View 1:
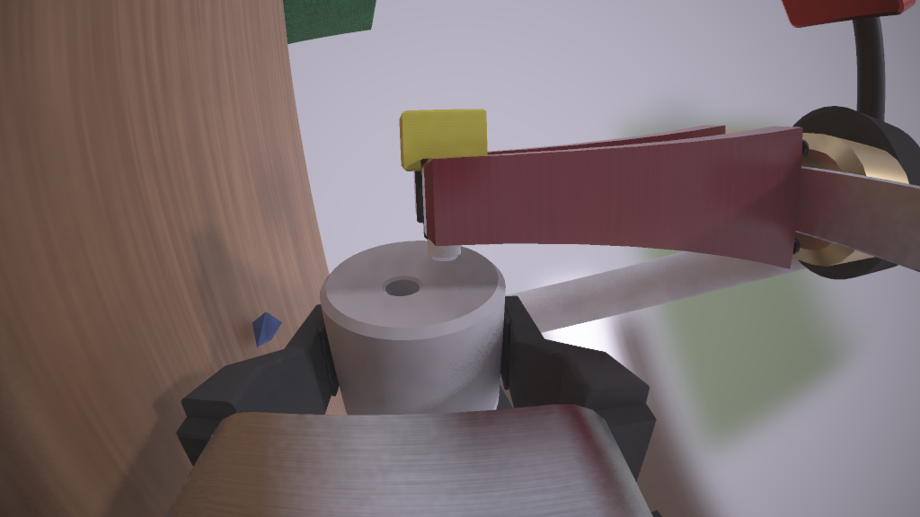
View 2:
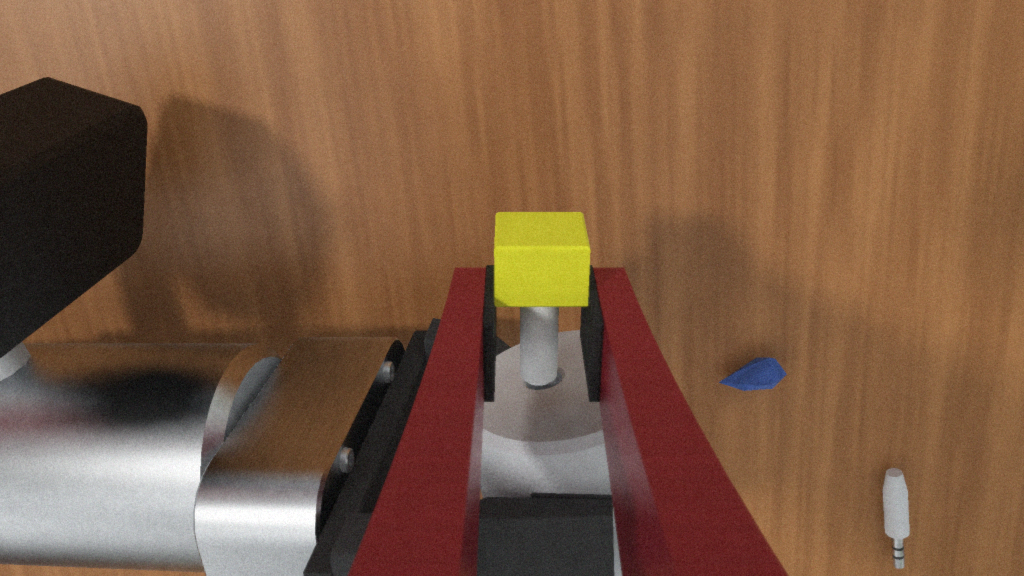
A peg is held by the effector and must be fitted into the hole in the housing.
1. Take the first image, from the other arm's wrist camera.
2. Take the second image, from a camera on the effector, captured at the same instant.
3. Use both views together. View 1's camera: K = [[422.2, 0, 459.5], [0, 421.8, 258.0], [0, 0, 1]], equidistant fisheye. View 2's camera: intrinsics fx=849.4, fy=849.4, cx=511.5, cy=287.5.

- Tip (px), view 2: (538, 378)
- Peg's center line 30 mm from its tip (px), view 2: (540, 240)
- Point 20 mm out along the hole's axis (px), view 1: (395, 203)
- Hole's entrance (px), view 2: (543, 377)
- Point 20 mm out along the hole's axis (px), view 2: (524, 294)
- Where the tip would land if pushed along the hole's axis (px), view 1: (445, 281)
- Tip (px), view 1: (444, 258)
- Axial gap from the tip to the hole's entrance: 6 mm
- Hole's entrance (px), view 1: (402, 285)
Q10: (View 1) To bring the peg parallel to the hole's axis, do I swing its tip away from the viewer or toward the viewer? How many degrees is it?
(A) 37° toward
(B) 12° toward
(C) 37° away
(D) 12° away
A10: D
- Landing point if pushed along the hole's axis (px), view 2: (544, 403)
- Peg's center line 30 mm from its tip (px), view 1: (439, 123)
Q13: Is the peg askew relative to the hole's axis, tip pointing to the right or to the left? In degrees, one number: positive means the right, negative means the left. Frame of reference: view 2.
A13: -12
